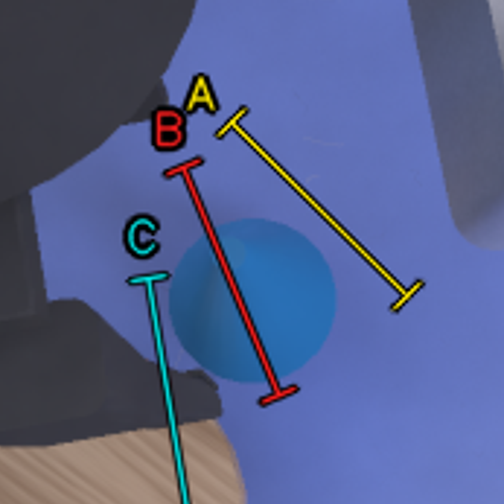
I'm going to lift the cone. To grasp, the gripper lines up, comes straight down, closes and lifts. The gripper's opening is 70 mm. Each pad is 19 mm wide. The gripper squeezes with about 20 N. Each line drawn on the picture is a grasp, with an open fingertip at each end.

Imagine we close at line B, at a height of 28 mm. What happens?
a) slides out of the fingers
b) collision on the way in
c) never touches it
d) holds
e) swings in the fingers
d
